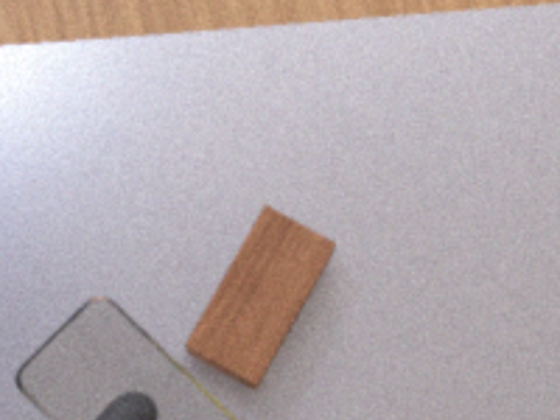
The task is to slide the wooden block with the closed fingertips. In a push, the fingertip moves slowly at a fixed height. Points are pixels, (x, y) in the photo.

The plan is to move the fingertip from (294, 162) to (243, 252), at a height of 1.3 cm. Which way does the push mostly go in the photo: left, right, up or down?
down

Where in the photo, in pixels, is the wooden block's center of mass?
(260, 298)

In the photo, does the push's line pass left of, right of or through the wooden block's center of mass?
Left of it

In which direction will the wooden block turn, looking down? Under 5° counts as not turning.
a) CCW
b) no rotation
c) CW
a
